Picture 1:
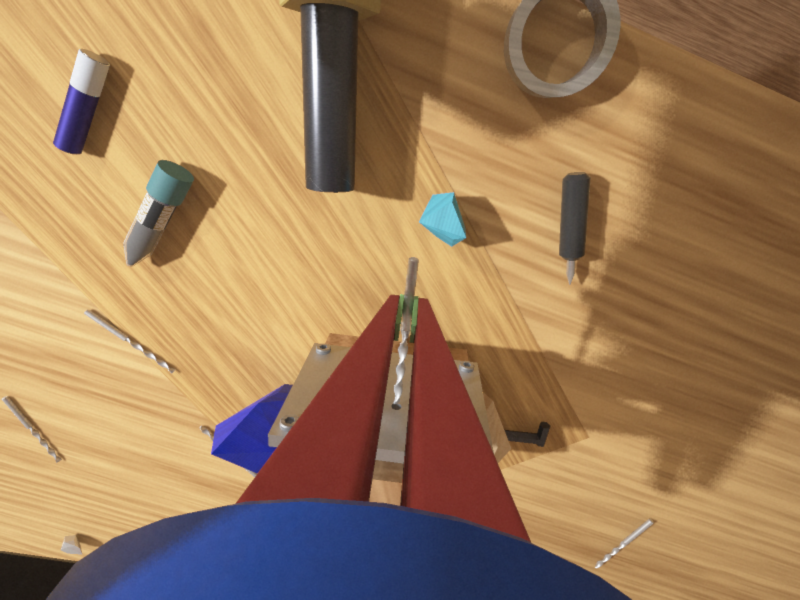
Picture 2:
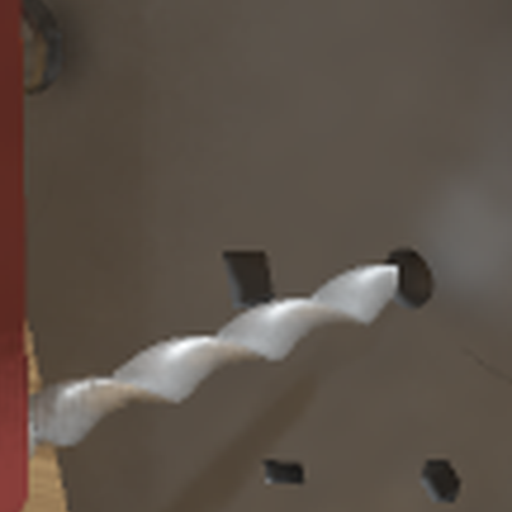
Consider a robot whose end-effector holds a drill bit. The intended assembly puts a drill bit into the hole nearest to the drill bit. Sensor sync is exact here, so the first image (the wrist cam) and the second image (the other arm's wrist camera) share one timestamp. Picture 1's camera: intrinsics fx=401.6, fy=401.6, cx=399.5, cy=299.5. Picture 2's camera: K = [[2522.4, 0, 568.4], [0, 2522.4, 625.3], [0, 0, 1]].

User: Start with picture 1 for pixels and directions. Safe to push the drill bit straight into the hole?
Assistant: Yes. It's lined up and straight, so guide it straight in.
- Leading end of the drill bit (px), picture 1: (396, 401)
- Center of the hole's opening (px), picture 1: (396, 406)
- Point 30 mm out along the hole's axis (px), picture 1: (404, 338)
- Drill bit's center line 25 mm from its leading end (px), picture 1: (403, 344)
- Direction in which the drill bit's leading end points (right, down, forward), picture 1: [-0.10, 0.90, 0.43]
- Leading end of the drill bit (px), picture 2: (385, 287)
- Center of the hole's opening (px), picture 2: (408, 279)
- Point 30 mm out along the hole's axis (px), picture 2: (66, 415)
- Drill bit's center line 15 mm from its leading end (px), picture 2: (223, 351)
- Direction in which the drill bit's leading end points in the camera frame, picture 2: [0.55, -0.34, 0.76]
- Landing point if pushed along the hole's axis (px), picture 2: (408, 277)
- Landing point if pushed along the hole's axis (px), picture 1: (396, 406)
